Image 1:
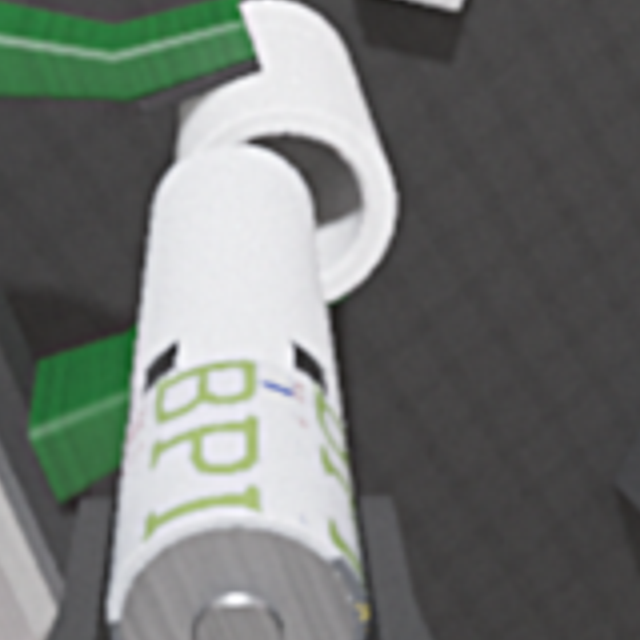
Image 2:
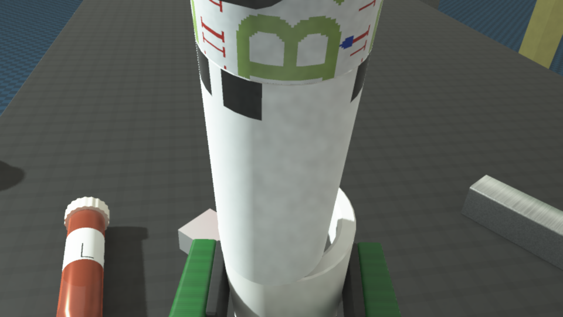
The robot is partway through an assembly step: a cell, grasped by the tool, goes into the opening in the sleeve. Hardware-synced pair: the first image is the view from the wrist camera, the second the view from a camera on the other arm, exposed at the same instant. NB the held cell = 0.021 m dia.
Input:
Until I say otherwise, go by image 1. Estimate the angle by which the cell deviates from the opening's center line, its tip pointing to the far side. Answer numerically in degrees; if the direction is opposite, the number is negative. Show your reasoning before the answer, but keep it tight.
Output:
If it were straight, the cell would be seen about 25° from end-on
It's seen about 27° from end-on
Its back end leans 27 - 25 = 2° to the far side, so its tip points to the near side
Final answer: -2

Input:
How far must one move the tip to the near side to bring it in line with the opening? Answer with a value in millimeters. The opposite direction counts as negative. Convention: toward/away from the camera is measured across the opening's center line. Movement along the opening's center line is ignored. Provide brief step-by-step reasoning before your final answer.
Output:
Image 1: tip at (232, 217), opening at (284, 211)
Image 2: tip at (273, 237), opening at (287, 217)
Let g be the gap along the axis, d the offset away from image 1's camera, and s the offset to the right in image 1
s ≈ -7.0 mm
In image 1 it looks -0.2 mm out along the axis: 0.41 g + 0.91 d + 0.04 s = -0.2
In image 2 it looks -4.0 mm out along the axis: 0.57 g - 0.2 d + 0.8 s = -4.0
Solving: g = 2.5 mm, d = -1.0 mm
Final answer: -1.0

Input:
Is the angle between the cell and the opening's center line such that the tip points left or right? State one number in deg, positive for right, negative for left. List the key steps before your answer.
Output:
Tip at (232, 217)
50 mm back along its center line: (235, 462)
If it were straight, that would be at (243, 439)
The difference has a component of 10.0 px left
At about 10.52 px/mm, that's 10.0 / 10.52 = 1.0 mm
Its back end leans asin(1.0 / 50) = 1° that way, so its tip points right
Final answer: +1
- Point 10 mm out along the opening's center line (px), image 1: (289, 244)
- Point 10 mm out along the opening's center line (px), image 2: (287, 188)
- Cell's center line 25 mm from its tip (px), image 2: (277, 156)
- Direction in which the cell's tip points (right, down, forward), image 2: [-0.04, 0.65, 0.76]
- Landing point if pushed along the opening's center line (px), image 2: (273, 243)
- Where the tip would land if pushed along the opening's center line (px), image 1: (232, 209)

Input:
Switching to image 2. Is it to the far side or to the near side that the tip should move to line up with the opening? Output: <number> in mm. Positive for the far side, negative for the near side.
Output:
+6.5

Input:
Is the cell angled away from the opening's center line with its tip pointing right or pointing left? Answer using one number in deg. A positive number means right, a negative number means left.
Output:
-2
